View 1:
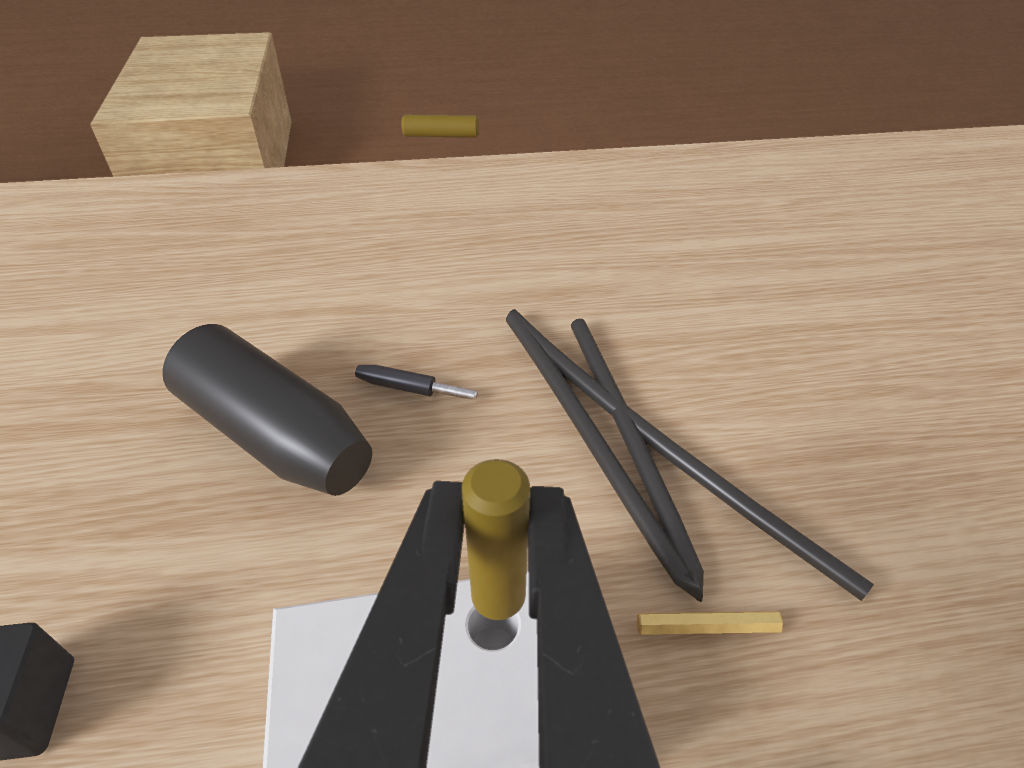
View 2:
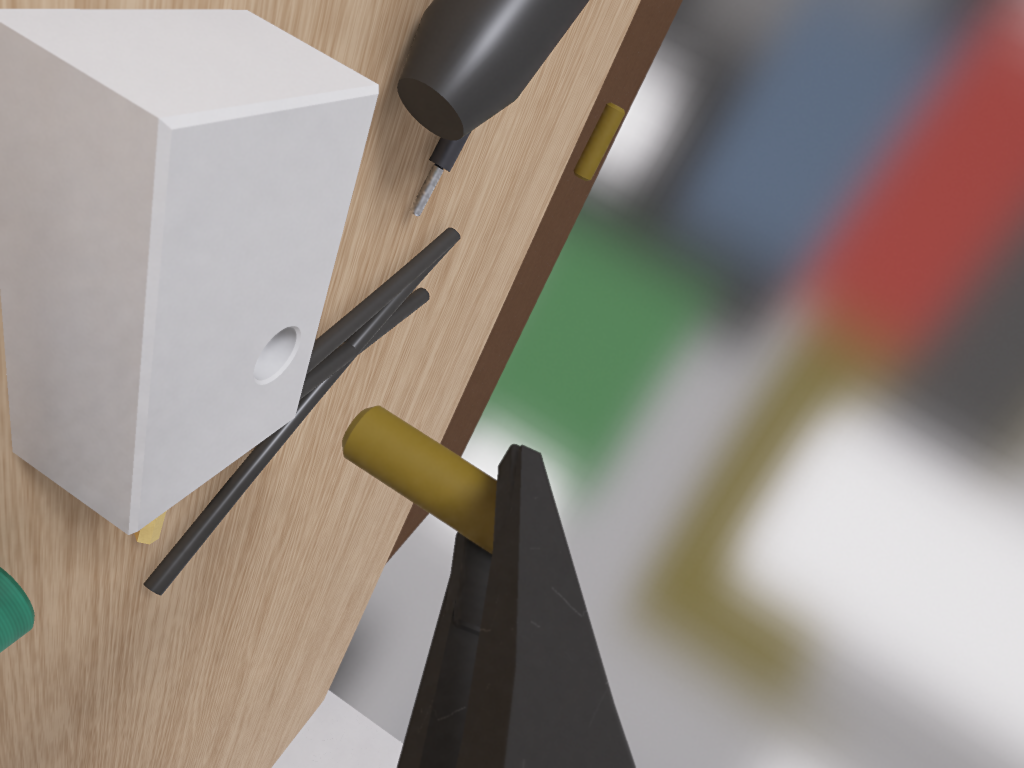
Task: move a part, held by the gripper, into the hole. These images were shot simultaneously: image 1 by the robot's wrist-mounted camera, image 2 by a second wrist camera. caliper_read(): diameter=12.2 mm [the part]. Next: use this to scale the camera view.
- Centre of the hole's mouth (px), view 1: x=493, y=624
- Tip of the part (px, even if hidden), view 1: x=498, y=597
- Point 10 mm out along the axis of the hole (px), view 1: x=492, y=606
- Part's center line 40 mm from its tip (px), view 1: x=496, y=497
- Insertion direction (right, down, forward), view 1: [-0.01, 0.69, 0.73]
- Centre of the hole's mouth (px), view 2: x=278, y=355
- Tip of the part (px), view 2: x=356, y=427
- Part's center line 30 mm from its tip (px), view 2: x=483, y=509
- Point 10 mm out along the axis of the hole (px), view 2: x=317, y=380
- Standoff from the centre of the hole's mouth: 23.1 mm
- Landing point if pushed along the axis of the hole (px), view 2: x=263, y=366
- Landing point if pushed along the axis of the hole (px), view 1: x=498, y=639
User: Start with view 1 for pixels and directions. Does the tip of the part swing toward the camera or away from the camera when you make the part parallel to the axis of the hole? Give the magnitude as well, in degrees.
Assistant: 0°
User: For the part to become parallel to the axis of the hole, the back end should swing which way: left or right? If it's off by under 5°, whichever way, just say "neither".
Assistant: neither
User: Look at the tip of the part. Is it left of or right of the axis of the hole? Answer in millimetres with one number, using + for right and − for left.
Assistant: +1.3
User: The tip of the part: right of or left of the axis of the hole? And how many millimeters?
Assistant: Right, 1.3 mm
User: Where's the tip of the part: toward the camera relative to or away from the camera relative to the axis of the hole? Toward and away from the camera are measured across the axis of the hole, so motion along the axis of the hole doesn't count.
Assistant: Toward
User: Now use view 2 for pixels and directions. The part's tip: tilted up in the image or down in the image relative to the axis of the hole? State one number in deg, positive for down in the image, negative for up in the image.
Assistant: 0
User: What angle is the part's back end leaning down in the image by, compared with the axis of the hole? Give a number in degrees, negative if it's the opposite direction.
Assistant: 0
